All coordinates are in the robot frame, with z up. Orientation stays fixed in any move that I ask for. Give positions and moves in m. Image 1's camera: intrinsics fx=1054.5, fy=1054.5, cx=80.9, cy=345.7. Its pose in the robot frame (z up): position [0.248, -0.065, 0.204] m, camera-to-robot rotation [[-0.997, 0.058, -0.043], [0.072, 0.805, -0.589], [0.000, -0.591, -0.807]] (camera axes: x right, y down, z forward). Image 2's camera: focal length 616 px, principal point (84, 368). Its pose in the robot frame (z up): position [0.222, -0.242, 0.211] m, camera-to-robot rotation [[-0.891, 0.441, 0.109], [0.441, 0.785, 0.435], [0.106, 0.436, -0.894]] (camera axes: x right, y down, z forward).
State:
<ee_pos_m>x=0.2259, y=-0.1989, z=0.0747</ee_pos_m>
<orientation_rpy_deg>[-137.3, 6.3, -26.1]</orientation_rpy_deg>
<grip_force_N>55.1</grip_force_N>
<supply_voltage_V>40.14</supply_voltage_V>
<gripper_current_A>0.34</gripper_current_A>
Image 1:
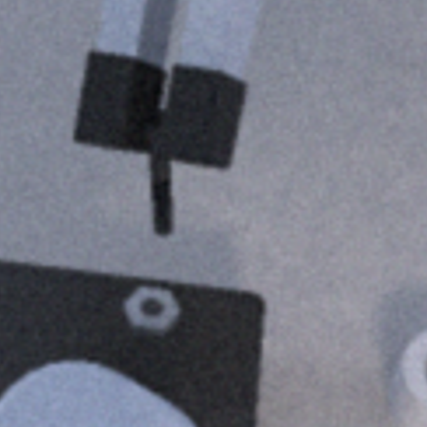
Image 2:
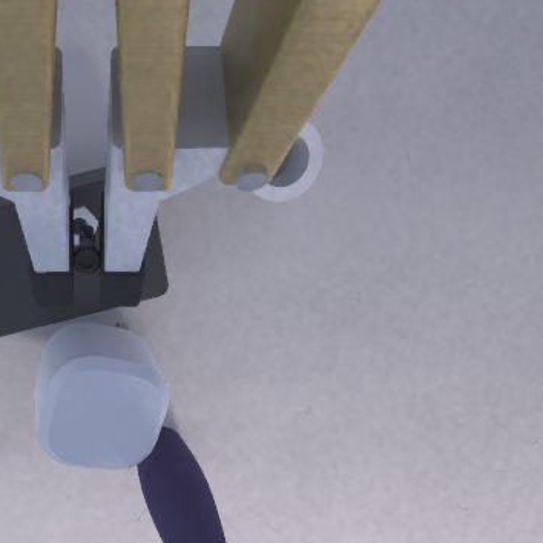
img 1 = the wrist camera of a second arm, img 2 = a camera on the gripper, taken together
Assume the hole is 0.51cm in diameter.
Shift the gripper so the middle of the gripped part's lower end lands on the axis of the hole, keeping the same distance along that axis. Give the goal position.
x=0.2274, y=-0.1959, z=0.0747
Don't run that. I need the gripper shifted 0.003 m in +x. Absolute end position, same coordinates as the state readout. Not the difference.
x=0.2289, y=-0.1989, z=0.0747
